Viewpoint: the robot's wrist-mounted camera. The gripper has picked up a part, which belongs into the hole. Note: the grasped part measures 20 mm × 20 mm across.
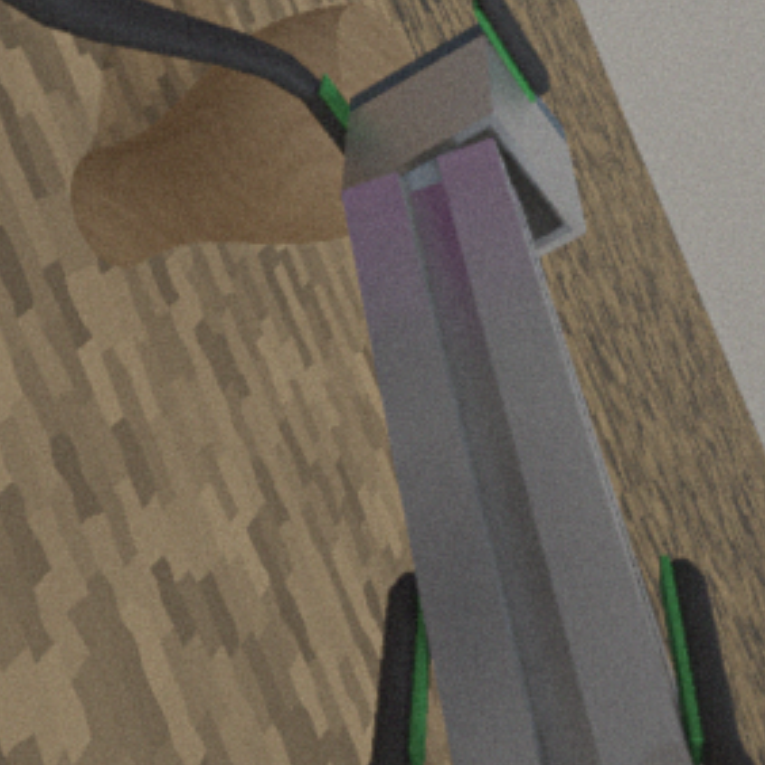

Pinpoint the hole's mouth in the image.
(465, 216)

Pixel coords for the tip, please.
(437, 201)

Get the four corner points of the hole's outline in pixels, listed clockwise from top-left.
(362, 202), (488, 131), (565, 229), (445, 293)

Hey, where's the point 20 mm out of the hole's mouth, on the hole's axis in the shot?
(472, 321)

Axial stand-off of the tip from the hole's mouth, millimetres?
5.0 mm

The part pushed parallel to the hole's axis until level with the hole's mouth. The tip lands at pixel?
(436, 178)

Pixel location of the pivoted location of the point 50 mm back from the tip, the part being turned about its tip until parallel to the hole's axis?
(447, 556)

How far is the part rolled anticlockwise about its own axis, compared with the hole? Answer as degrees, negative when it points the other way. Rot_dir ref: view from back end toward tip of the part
-16.4

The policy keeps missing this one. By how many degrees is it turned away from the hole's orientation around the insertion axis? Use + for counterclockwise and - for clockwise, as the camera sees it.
-16.4°

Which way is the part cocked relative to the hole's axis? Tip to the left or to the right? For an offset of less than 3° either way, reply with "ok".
Left

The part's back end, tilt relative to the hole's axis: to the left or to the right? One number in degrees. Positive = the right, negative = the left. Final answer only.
11.0

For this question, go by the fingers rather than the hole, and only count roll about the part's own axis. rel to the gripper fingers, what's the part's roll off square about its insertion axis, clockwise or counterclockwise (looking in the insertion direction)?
counterclockwise

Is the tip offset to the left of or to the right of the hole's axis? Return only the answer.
Left

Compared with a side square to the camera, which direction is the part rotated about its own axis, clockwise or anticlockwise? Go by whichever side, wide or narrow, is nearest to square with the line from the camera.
Anticlockwise

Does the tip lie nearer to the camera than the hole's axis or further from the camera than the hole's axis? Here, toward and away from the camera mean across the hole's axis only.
Nearer

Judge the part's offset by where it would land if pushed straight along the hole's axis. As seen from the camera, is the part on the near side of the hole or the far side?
near

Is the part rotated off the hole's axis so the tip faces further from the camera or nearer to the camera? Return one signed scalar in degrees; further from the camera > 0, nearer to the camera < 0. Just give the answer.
-20.8

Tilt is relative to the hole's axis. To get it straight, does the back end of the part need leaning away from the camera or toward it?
Toward the camera
